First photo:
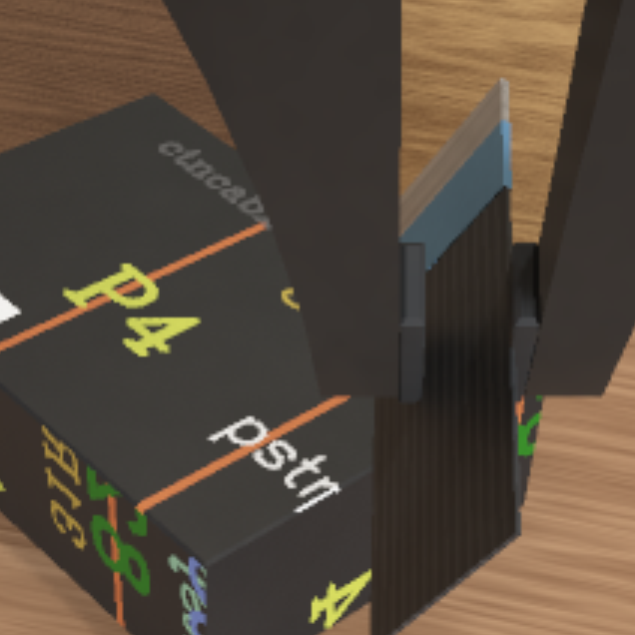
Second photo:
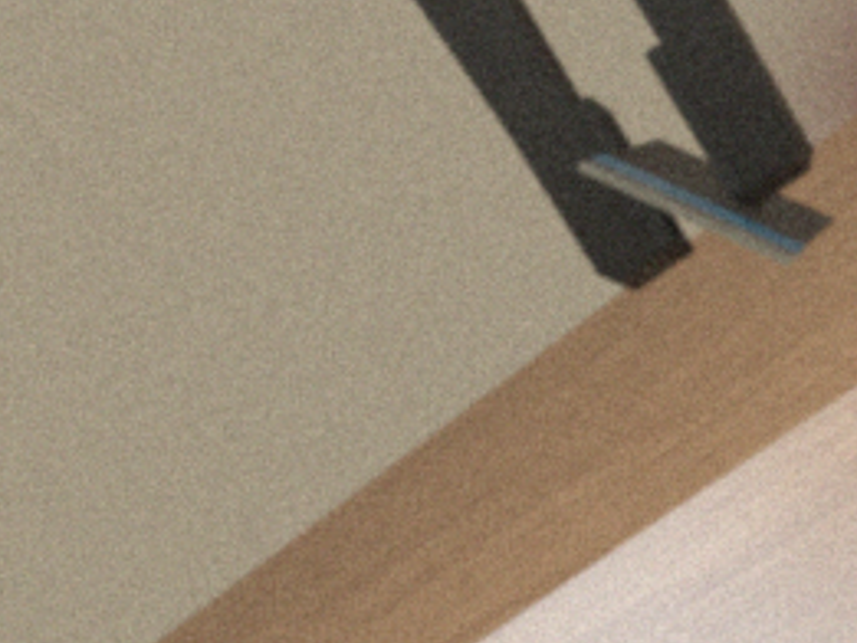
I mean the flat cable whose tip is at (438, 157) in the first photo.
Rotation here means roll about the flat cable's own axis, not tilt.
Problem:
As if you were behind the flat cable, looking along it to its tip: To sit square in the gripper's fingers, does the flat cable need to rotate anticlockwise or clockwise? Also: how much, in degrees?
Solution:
anticlockwise, 30.9°
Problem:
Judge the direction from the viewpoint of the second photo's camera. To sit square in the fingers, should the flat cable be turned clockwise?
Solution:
yes
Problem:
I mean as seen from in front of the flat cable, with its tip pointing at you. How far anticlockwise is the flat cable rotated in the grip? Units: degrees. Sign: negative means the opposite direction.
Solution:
30.9
